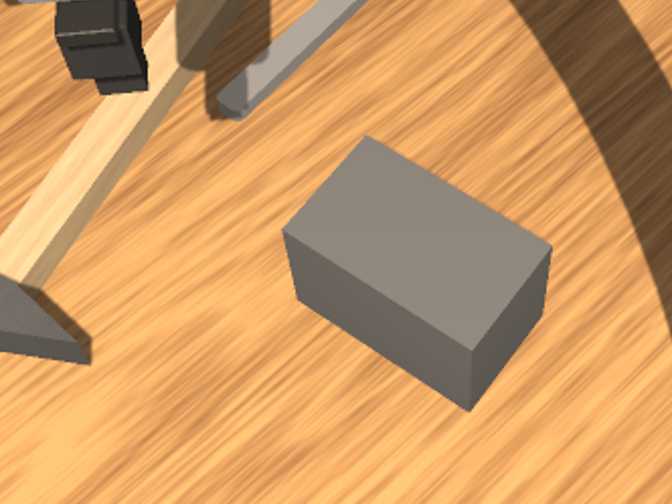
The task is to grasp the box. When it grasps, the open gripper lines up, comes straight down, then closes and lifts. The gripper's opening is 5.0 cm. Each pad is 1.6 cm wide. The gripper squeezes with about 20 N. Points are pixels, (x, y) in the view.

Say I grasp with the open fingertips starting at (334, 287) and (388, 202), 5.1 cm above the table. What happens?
A finger hits the box on the way in.
